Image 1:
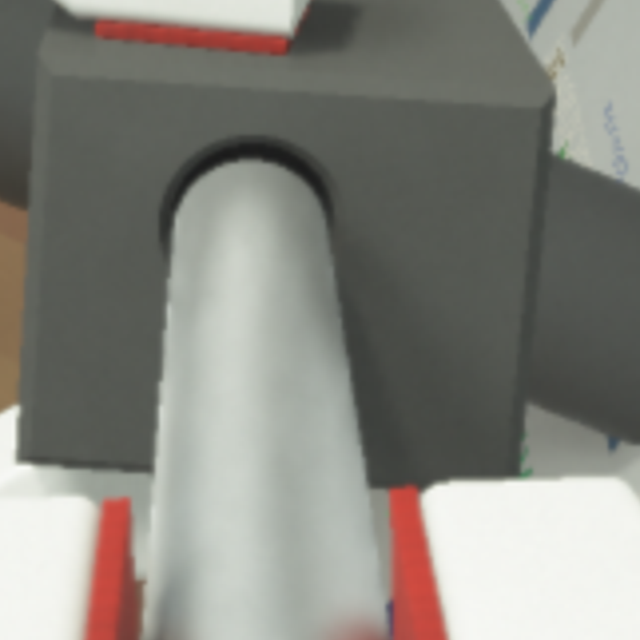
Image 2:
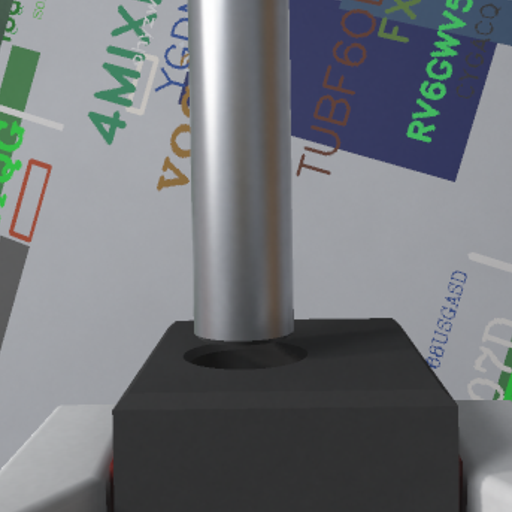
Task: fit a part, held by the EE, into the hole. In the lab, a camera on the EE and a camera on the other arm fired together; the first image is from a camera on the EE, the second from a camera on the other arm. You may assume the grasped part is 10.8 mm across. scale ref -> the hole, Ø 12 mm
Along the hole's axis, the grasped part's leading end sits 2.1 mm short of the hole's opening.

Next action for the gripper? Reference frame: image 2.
It's lined up and straight, so push it straight in.
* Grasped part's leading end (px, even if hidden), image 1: [250, 232]
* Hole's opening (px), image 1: [252, 226]
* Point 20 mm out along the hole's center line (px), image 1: [256, 317]
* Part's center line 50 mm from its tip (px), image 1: [261, 526]
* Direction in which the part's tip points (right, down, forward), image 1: [0.01, -0.17, 0.99]
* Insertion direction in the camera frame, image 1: [0.01, -0.17, 0.99]
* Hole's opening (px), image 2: [245, 354]
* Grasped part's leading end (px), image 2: [244, 335]
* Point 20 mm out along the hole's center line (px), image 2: [242, 170]
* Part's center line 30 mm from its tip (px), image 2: [239, 57]
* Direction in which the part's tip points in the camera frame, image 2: [0.02, 1.00, 0.04]
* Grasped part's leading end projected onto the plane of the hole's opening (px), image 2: [244, 354]
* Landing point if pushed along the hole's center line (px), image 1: [249, 224]
